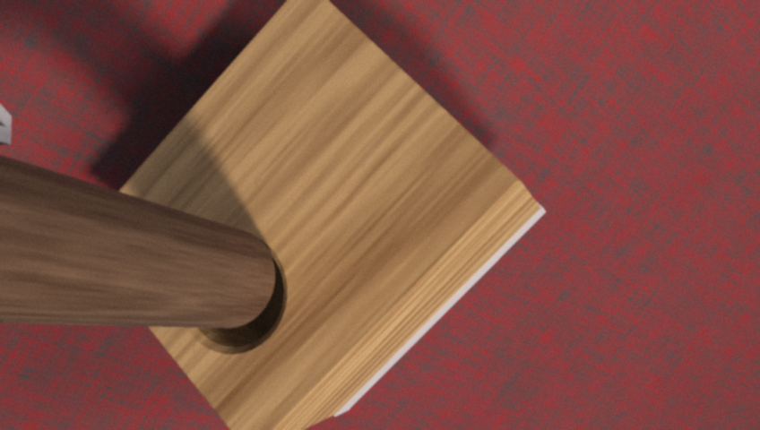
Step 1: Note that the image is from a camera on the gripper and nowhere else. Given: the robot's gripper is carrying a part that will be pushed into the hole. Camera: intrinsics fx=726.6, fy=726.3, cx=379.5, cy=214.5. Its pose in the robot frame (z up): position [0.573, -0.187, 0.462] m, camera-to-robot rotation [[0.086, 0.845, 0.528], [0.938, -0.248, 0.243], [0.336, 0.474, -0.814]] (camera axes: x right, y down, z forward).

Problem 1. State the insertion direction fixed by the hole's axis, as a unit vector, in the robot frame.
[0.61, 0.48, -0.64]
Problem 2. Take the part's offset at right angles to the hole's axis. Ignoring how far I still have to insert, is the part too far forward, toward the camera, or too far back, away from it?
It's too far forward.
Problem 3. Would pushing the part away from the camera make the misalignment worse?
No
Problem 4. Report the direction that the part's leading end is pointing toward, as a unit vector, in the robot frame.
[0.66, 0.44, -0.61]
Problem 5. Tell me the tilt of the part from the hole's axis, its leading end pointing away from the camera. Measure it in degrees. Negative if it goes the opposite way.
1
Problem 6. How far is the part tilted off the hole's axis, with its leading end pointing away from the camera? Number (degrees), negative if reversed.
1
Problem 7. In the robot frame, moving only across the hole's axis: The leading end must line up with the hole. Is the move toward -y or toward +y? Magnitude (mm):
1.5 mm -y
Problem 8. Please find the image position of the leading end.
[229, 278]
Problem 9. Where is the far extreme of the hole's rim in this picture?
[183, 292]
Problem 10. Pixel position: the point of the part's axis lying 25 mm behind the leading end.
[166, 267]
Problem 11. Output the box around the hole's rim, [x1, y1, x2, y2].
[183, 238, 280, 347]
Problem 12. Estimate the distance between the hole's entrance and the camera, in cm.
16.5 cm
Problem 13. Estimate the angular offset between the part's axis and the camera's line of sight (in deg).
27
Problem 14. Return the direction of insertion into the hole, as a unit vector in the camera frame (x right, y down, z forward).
[0.29, 0.09, 0.95]
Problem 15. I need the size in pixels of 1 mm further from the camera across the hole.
4.1
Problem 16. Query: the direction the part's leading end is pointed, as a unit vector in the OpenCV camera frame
[0.26, 0.16, 0.95]
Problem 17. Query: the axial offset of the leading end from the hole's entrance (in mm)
2.4
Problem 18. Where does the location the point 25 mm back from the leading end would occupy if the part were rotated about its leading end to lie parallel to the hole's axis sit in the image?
[163, 276]
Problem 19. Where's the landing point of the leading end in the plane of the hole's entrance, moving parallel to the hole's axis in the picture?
[234, 278]
